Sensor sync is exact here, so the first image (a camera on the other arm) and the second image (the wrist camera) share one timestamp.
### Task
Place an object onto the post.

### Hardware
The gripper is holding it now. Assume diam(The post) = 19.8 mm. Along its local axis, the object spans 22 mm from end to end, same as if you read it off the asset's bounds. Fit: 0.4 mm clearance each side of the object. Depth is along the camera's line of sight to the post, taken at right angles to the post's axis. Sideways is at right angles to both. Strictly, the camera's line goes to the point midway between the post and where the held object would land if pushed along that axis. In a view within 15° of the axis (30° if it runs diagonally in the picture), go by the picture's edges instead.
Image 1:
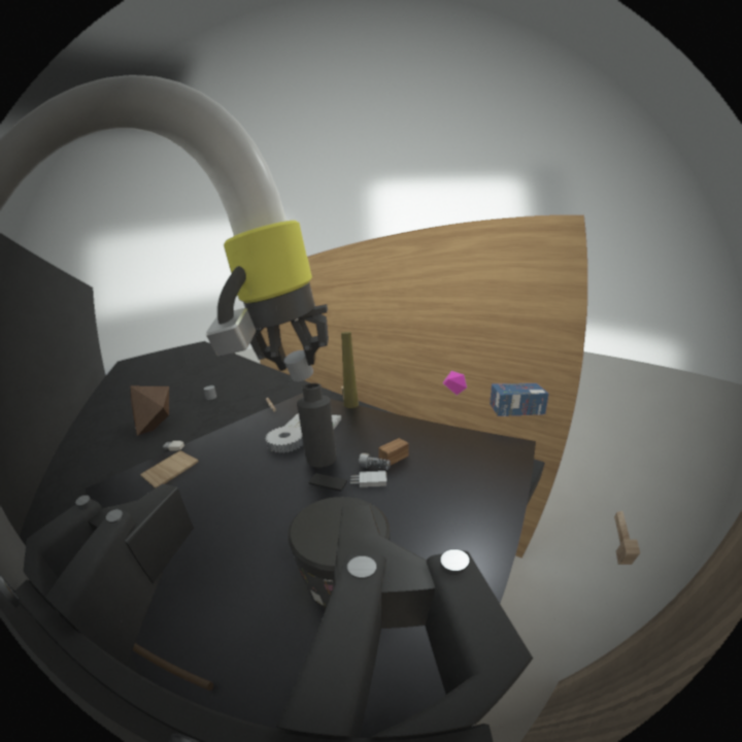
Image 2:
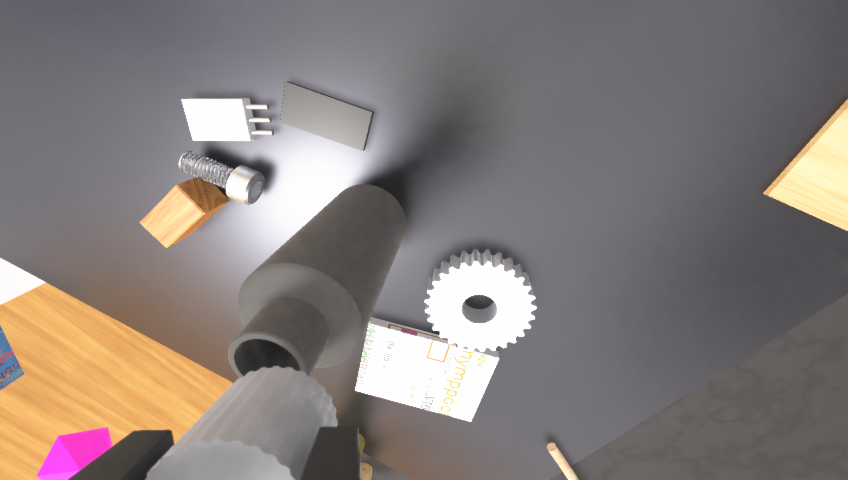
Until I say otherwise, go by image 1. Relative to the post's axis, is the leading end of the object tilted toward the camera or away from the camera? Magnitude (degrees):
17° away
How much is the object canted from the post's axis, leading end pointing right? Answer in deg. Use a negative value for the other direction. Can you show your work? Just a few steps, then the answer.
Leading end at (302,374)
20 mm back along its center line: (295,358)
If it were straight, that would be at (300,355)
The difference has a component of 4.8 px left
At about 0.98 px/mm, that's 4.8 / 0.98 = 4.9 mm
Its back end leans asin(4.9 / 20) = 14° that way, so its leading end points right
Answer: 14
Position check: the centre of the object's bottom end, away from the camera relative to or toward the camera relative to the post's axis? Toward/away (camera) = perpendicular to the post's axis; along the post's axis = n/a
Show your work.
Image 1: leading end at (302,374), post at (311,385)
Image 2: leading end at (277,422), post at (267,366)
Let g be the gap along the axis, d the offset away from image 1's camera, and s the offset to the right in image 1
s ≈ -7.9 mm
In image 1 it looks 13.0 mm out along the axis: 0.95 g + 0.31 d = 13.0
In image 2 it looks 8.2 mm across the axis (right is positive): 0.76 d - 0.65 s = 8.2
Solving: g = 12.4 mm, d = 4.0 mm
Answer: Away
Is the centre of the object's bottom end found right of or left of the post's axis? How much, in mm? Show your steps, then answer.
Leading end at (302,374), post at (311,385)
Gap along the axis ≈ 12.3 mm
Pushed straight on, it lands at (303,385)
Its miss has a component of 7.5 px left
Scale that way ≈ 0.95 px/mm
Offset = 7.5 / 0.95 = 7.9 mm
Answer: 7.9 mm left
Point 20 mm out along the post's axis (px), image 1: (309,367)
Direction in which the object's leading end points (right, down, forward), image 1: [0.21, 0.79, 0.57]
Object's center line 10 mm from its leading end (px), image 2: (257,458)
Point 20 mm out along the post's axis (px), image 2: (210,447)
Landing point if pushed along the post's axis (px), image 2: (303,375)
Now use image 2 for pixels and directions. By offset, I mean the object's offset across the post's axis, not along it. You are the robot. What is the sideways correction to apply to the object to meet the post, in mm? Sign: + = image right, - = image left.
-8.4 mm
